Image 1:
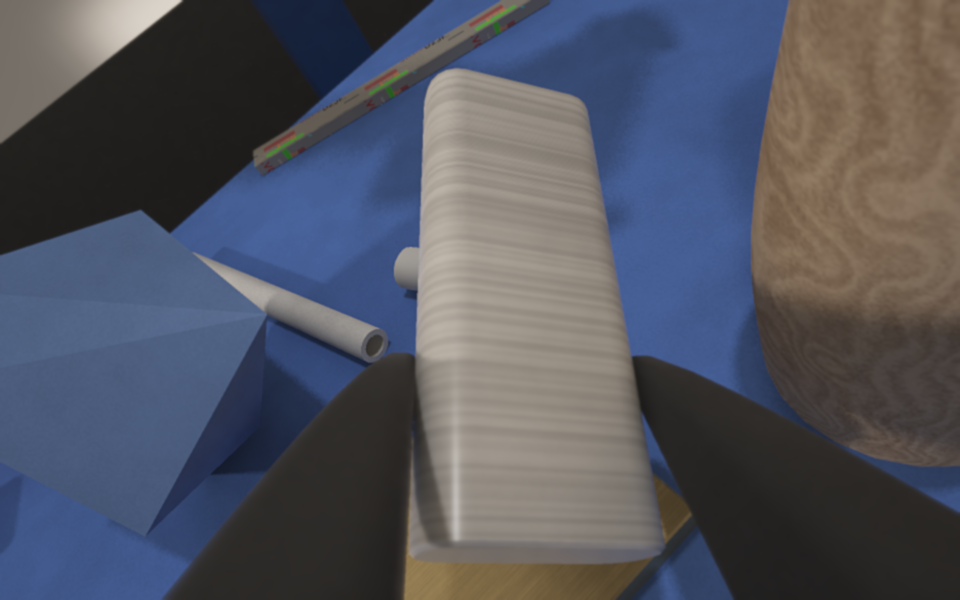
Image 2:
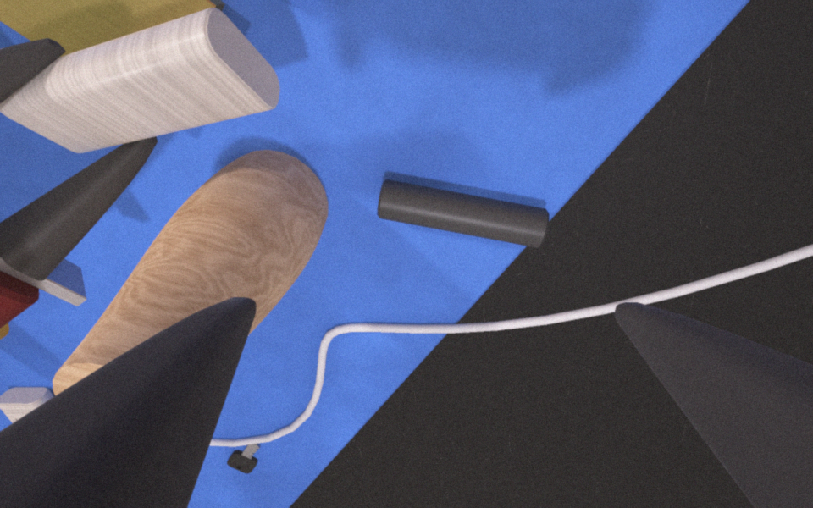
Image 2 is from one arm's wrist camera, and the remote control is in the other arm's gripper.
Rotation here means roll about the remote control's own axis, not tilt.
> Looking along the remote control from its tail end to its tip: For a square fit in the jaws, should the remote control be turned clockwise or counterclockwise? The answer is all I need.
Counterclockwise

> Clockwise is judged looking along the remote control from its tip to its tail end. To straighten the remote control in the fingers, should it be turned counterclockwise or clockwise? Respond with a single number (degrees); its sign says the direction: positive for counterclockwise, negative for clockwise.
-12

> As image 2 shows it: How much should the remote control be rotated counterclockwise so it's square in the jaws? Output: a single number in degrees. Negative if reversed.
-12
